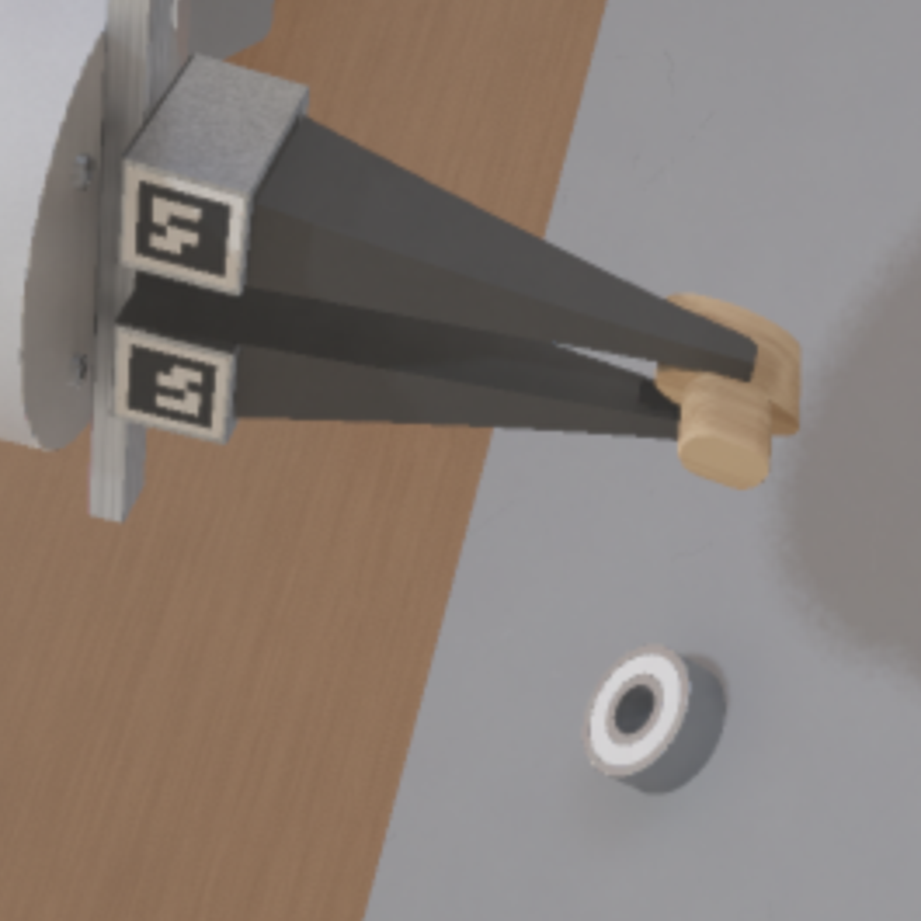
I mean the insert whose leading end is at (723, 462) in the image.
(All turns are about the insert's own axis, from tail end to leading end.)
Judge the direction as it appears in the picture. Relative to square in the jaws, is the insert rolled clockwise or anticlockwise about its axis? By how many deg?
clockwise, 9°
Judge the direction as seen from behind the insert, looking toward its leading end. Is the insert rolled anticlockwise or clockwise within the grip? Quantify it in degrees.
anticlockwise, 9°
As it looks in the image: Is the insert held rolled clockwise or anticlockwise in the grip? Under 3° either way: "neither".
clockwise
